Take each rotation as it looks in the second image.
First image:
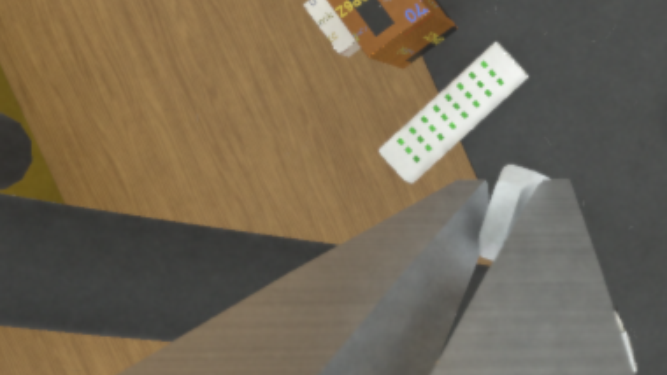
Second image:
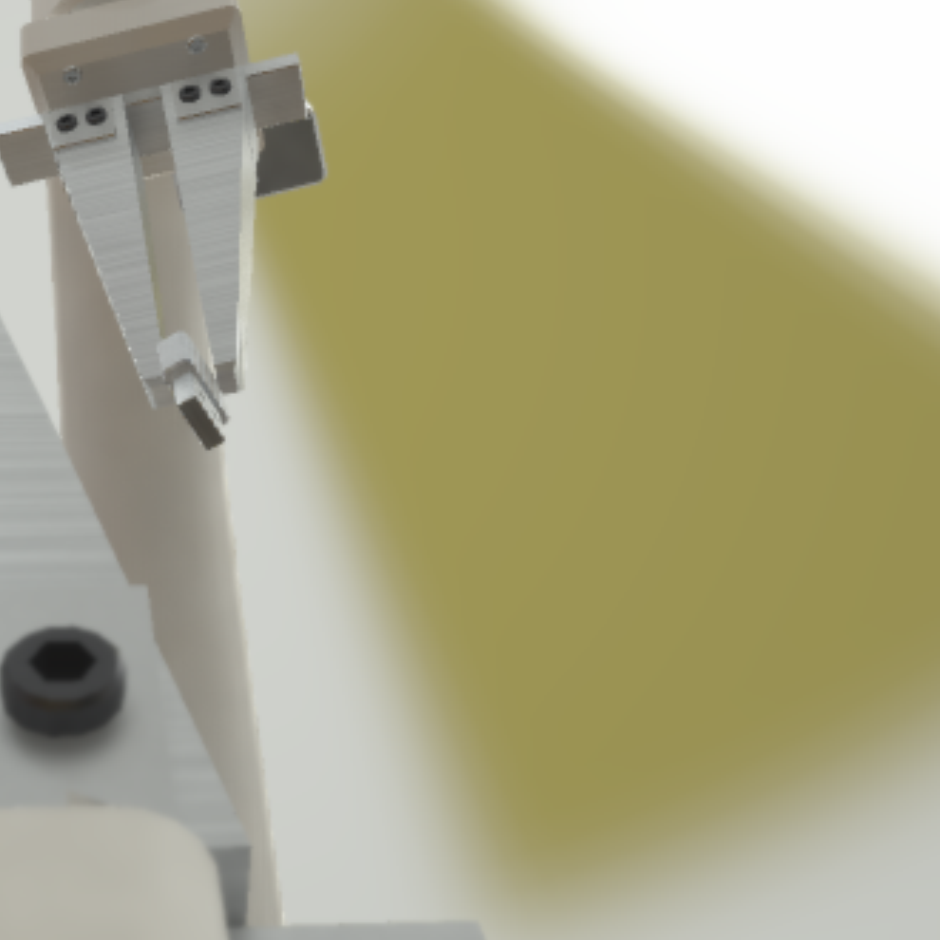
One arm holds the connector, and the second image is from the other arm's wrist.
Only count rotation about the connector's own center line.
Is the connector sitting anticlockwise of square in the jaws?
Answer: yes
